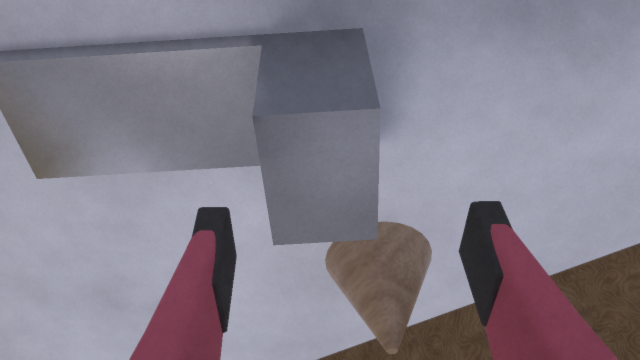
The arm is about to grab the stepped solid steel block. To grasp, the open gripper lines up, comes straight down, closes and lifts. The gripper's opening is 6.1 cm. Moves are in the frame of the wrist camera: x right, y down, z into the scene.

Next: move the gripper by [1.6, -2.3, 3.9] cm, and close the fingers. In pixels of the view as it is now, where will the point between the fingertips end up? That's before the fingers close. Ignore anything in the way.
[388, 151]

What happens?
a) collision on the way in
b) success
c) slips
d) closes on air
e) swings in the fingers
a
